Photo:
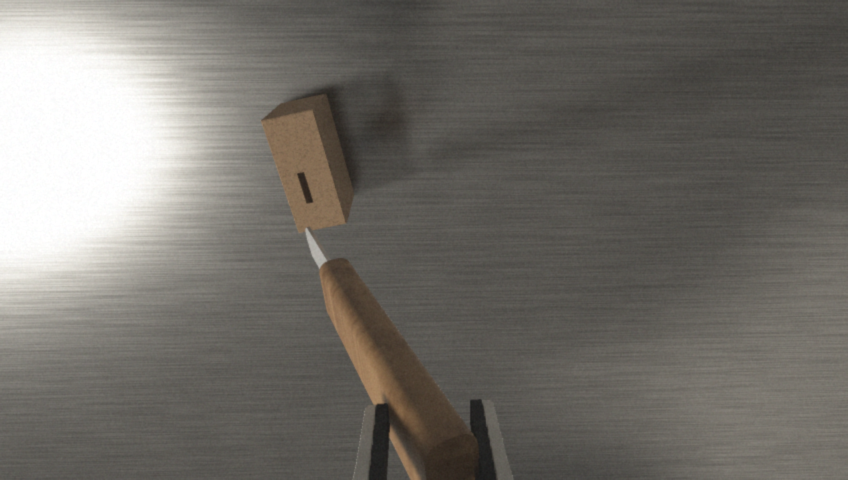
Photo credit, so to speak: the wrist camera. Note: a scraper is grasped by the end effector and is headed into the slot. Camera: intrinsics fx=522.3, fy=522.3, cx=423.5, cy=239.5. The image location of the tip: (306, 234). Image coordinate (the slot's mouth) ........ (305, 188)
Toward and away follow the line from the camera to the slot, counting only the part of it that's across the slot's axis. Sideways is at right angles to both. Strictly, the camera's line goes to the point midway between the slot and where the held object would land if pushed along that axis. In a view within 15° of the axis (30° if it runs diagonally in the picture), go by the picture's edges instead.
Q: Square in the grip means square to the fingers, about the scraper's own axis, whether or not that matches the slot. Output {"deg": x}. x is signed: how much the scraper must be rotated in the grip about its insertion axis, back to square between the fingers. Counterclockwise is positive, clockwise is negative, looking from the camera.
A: {"deg": -4}
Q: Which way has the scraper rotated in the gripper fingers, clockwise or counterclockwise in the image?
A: Counterclockwise
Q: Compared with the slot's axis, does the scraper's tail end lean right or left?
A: Right
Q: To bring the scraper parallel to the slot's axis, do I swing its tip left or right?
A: Right
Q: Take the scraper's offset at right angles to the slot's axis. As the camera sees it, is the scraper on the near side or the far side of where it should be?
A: the far side
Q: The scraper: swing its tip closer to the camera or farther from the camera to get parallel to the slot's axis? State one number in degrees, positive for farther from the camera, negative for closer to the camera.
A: -14
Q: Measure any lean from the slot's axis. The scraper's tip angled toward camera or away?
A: away
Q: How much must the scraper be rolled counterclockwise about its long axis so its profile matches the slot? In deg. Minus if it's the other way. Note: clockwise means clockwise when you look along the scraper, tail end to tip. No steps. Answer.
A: 6
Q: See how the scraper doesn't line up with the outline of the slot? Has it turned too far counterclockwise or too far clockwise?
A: clockwise
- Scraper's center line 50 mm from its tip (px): (337, 285)
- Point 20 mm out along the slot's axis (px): (295, 206)
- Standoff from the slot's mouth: 16 mm
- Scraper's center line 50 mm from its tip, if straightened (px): (278, 303)
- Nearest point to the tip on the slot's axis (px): (297, 202)
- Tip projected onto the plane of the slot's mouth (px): (313, 218)
